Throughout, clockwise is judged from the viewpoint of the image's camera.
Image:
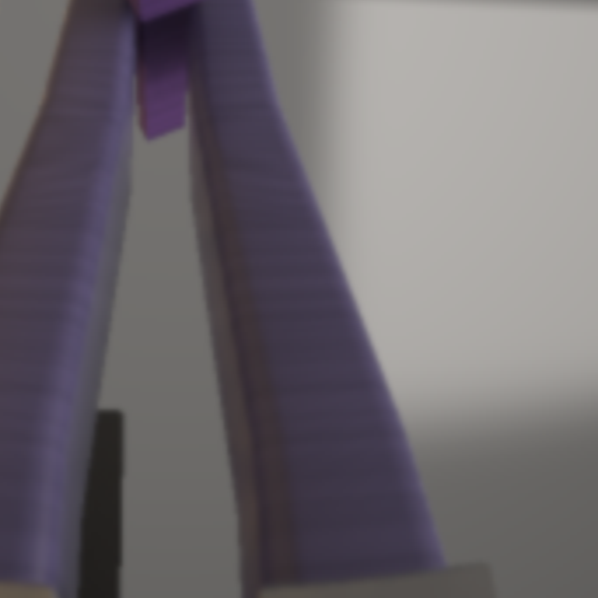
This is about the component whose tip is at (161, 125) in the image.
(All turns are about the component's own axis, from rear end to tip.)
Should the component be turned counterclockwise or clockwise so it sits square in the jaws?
Clockwise
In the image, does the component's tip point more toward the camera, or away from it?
Away
